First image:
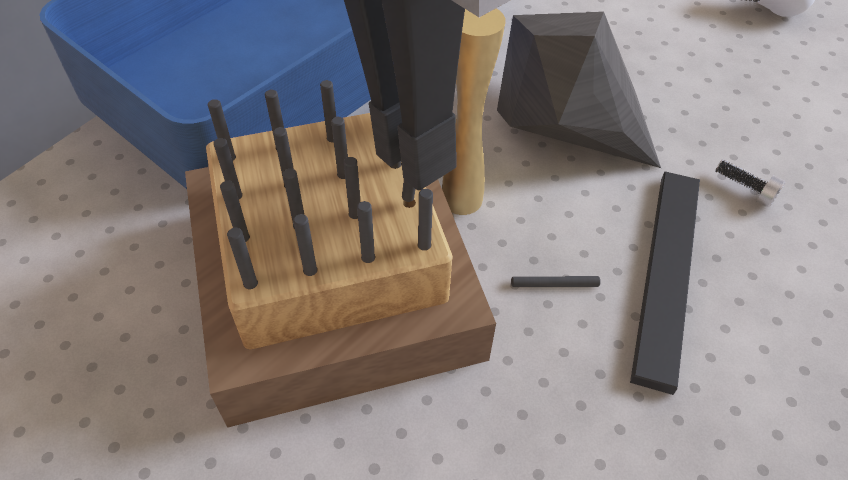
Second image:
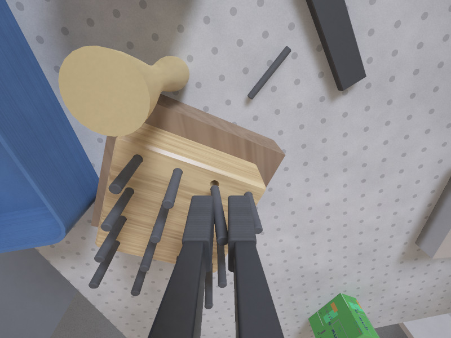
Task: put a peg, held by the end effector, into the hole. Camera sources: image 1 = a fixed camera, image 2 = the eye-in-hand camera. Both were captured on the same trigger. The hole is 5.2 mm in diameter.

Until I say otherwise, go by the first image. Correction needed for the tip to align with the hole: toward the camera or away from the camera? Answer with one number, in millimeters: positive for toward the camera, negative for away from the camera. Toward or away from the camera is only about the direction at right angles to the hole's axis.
-0.5
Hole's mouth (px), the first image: (409, 202)
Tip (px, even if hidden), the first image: (407, 197)
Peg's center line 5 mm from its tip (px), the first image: (409, 189)
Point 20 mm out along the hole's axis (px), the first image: (409, 167)
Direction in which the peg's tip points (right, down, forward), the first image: [-0.10, 0.59, 0.80]
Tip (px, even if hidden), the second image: (214, 188)
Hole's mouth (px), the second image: (214, 184)
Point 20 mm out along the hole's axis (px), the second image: (214, 206)
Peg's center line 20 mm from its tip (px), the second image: (218, 209)
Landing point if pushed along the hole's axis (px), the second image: (214, 185)
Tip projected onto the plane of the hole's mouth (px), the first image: (407, 203)
